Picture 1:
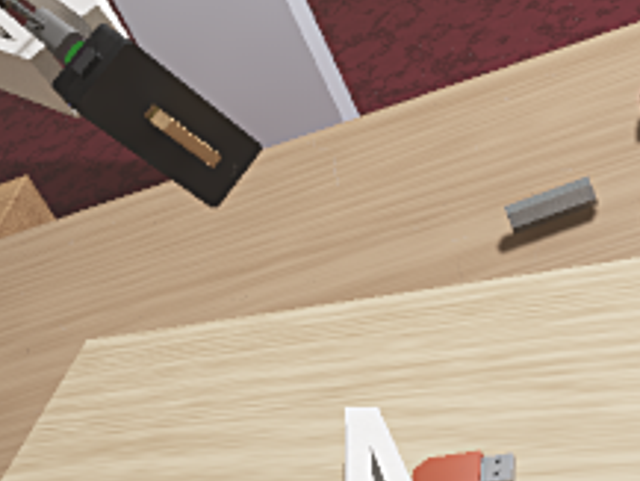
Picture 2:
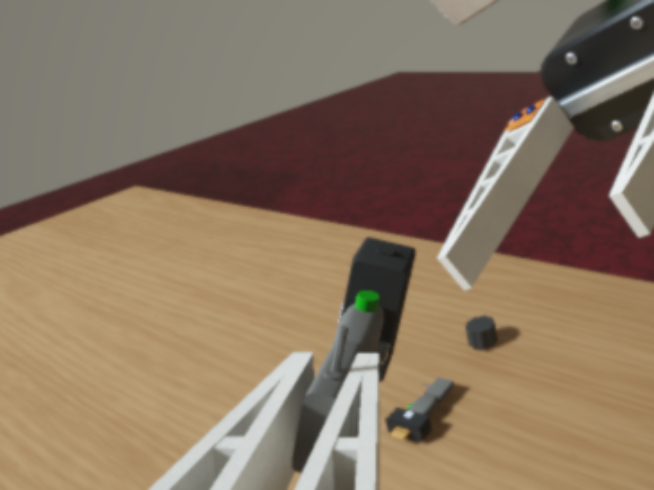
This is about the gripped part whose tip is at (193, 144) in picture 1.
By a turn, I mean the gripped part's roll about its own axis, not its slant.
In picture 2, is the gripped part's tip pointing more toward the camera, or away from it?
Away
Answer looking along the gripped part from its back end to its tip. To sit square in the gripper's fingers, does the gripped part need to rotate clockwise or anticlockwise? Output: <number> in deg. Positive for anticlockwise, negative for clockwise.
13.1
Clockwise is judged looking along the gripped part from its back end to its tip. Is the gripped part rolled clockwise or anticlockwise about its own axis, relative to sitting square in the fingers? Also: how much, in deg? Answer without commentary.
Clockwise, 13.1 degrees
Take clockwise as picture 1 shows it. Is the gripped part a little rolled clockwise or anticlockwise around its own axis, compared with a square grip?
Anticlockwise
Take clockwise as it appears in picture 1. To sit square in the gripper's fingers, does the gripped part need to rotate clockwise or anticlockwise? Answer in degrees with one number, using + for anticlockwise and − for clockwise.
-13.1
